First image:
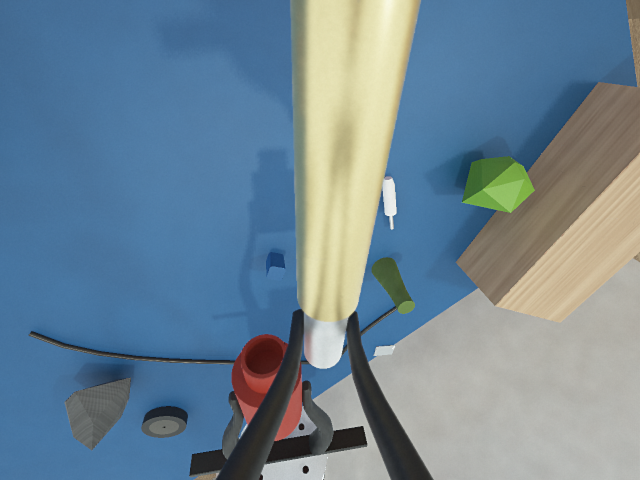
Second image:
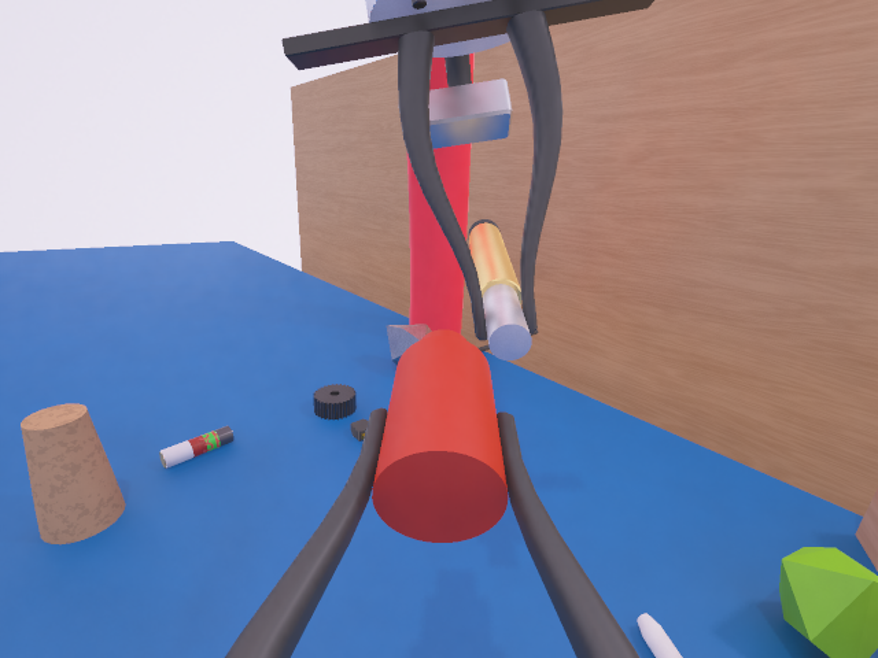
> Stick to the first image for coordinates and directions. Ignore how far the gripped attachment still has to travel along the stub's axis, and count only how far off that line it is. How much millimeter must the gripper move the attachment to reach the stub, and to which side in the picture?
25.1 mm to the right

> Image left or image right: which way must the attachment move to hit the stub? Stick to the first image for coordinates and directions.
Image right

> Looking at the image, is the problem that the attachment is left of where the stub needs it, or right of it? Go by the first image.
It's left of it.
